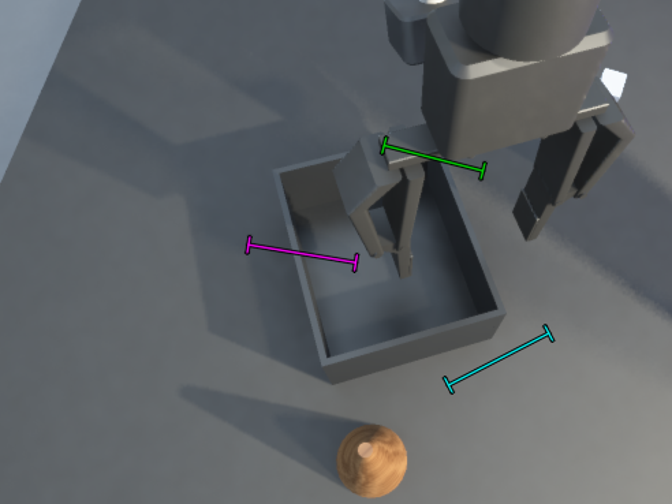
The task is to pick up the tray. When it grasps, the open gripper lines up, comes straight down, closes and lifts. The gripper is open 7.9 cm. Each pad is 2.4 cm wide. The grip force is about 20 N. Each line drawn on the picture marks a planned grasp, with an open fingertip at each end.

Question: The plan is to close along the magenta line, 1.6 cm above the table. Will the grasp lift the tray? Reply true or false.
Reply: true
